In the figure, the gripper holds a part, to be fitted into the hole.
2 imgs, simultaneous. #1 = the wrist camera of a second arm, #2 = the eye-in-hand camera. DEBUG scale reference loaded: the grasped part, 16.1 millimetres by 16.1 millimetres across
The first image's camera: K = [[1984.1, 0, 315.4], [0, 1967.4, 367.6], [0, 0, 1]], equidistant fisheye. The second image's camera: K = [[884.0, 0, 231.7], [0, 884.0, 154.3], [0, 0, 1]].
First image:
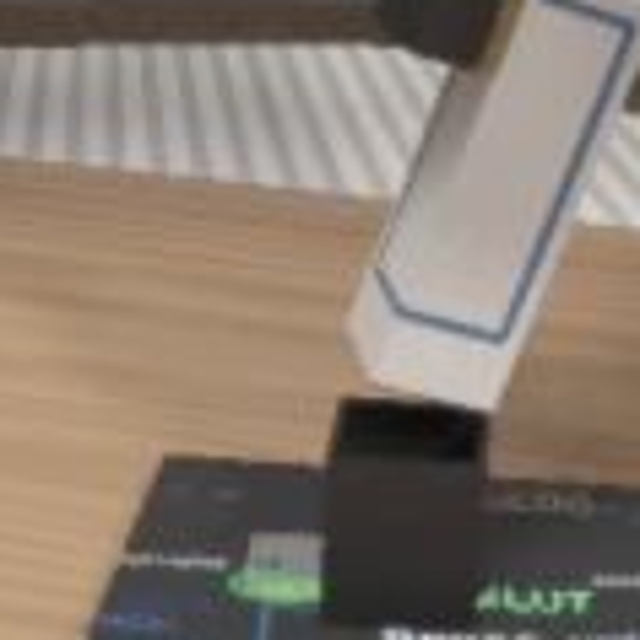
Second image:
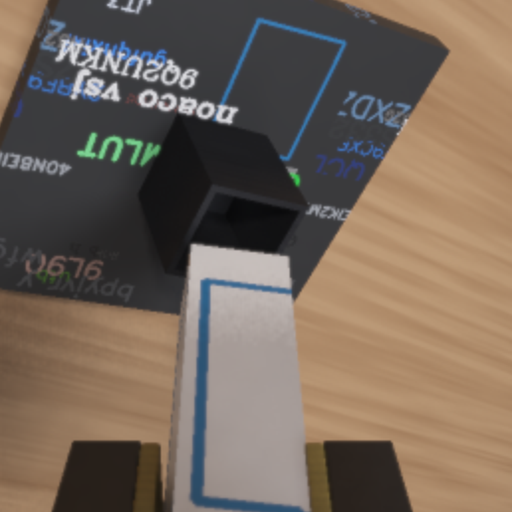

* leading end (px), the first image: [416, 373]
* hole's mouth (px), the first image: [411, 430]
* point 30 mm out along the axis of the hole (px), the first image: [423, 198]
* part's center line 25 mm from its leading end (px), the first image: [489, 193]
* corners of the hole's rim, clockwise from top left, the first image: [349, 399], [481, 408], [477, 464], [336, 454]
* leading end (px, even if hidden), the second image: [232, 286]
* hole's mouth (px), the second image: [237, 240]
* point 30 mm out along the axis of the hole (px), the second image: [298, 370]
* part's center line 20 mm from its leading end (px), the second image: [232, 368]
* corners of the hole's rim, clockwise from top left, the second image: [215, 192], [300, 211], [257, 284], [174, 269]
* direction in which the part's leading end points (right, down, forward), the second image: [0.00, -0.48, 0.88]
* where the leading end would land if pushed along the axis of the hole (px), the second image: [223, 265]
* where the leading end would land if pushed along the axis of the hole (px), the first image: [414, 412]

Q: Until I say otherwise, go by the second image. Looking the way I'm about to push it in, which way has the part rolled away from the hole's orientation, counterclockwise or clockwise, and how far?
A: Counterclockwise, 17°.

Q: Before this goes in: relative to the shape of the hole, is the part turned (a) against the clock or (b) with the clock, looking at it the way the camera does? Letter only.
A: a

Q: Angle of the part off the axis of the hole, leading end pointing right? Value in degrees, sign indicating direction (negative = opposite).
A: 14

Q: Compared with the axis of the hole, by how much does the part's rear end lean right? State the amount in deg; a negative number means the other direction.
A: -14

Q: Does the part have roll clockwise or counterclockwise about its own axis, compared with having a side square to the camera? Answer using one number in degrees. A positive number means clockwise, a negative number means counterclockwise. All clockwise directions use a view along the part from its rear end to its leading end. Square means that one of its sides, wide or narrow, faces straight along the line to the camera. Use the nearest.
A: 9

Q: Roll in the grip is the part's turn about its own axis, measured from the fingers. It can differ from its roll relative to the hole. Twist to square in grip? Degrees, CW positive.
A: -9°

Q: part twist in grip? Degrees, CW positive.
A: +9°

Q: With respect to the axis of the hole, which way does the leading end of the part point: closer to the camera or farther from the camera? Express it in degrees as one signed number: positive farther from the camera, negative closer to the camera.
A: 12

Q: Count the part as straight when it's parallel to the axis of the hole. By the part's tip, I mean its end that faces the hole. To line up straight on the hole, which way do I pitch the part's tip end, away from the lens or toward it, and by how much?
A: Toward the lens, 12°

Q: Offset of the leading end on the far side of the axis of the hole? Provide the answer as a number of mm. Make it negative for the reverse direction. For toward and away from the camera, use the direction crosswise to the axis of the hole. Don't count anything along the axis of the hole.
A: 4.2

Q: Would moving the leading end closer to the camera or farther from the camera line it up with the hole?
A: closer

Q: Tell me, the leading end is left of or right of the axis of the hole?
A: left

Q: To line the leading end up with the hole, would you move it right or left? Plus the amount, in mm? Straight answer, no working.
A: 4.0 mm right

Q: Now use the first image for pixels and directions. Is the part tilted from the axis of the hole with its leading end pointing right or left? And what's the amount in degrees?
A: 18 degrees left
